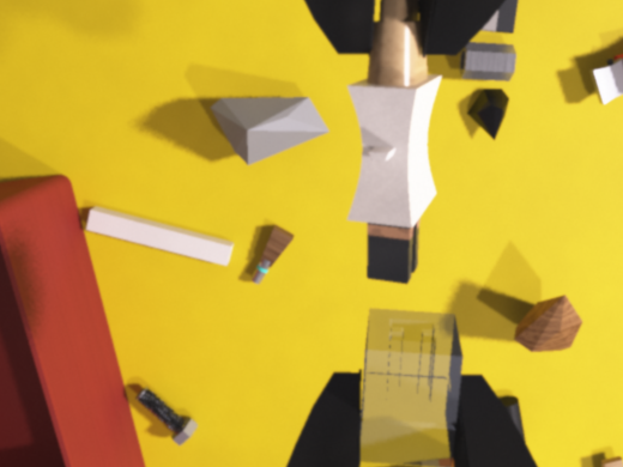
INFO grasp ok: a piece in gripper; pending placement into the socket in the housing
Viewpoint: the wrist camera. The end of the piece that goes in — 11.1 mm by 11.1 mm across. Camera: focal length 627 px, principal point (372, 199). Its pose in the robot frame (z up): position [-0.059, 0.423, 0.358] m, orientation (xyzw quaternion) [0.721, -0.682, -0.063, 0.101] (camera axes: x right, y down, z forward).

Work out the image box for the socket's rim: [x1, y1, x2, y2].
[390, 319, 435, 342]
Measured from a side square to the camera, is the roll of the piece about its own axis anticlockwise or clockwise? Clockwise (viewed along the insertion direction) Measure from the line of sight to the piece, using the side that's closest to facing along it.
clockwise
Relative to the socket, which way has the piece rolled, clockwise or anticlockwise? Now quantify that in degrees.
clockwise, 14°
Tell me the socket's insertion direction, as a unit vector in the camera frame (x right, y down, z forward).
[-0.06, 0.96, 0.26]
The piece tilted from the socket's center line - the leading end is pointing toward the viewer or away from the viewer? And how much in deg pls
away, 3°
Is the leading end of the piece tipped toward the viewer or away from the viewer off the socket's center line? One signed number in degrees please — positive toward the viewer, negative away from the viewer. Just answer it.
-3
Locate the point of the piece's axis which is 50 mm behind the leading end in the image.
(397, 83)
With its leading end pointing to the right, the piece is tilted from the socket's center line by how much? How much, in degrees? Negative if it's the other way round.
2
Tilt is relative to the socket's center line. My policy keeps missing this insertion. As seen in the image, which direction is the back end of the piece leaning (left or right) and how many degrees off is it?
Left, 2 degrees
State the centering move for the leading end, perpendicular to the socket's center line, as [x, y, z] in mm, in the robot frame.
[0.1, -6.7, -1.0]
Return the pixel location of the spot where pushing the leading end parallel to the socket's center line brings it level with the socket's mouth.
(388, 331)
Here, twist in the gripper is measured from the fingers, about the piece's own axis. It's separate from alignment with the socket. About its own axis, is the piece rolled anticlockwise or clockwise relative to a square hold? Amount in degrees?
clockwise, 20°
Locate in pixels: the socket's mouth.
(412, 330)
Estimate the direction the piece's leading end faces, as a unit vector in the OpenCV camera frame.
[-0.01, 0.95, 0.30]
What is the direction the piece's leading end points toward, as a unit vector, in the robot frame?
[-1.00, -0.05, -0.08]
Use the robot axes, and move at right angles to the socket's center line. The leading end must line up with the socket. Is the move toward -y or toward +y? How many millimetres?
-y, 6.7 mm
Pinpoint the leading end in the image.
(392, 273)
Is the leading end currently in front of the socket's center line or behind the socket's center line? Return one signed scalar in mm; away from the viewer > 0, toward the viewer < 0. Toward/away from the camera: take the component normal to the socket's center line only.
-1.8
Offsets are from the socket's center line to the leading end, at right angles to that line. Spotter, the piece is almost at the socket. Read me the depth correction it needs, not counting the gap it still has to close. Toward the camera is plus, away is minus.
-1.8 mm
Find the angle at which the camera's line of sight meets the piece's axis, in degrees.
66°
